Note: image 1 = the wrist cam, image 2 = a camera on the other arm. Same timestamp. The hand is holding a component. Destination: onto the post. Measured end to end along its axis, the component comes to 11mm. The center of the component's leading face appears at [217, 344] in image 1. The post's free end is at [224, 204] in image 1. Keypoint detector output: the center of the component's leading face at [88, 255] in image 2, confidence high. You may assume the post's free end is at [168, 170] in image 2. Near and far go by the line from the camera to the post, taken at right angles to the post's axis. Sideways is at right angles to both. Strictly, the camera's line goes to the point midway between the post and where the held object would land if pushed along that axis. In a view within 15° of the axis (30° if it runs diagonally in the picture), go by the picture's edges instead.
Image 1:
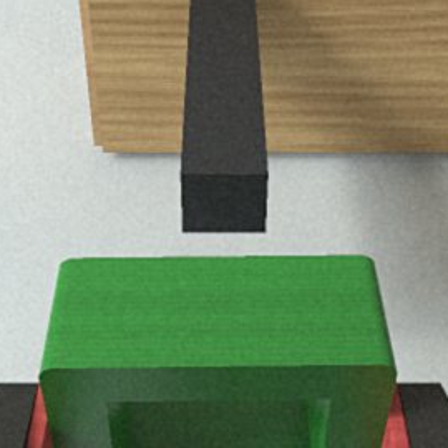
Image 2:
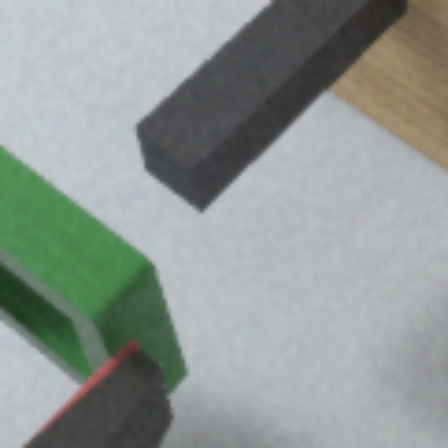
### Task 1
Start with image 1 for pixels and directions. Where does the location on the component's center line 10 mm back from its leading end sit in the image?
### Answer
[218, 443]
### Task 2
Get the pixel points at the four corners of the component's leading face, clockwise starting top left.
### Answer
[57, 256], [376, 252], [349, 417], [85, 420]
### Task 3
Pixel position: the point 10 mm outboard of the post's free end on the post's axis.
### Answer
[224, 274]
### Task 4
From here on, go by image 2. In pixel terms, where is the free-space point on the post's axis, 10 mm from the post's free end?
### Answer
[119, 216]
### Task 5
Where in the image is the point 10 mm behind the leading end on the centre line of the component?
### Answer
[37, 306]
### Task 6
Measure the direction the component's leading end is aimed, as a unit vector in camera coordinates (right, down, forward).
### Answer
[0.62, -0.61, 0.50]
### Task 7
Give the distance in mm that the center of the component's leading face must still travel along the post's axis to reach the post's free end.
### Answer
16.2 mm
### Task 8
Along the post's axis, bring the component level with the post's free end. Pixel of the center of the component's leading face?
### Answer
[167, 180]
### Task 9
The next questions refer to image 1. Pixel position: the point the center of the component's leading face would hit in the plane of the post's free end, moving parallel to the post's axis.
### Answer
[217, 222]
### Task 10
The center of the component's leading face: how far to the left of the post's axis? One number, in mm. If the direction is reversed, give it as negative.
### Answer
1.0
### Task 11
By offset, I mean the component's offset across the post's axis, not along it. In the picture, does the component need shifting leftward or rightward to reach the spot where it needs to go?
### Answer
It needs shifting rightward.
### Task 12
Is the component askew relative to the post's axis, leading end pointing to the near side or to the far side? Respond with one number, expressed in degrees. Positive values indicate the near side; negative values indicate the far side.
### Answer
2
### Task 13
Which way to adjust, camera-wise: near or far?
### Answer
Near.
